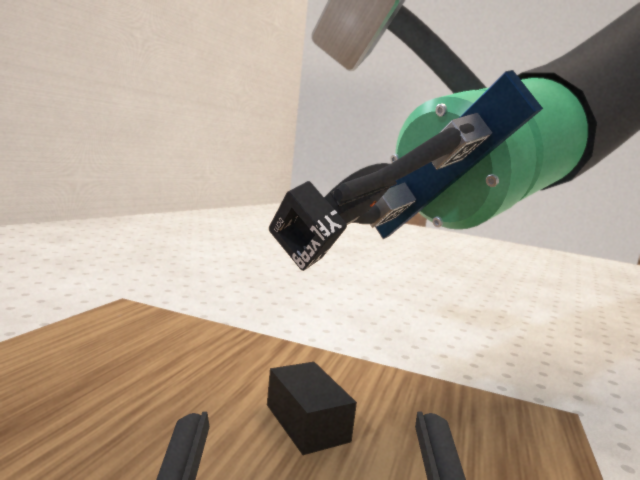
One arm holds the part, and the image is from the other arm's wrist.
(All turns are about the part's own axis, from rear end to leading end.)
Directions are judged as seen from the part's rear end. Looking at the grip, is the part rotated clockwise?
Yes
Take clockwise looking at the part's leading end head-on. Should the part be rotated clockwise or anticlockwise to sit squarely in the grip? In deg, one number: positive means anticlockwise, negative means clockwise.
-4
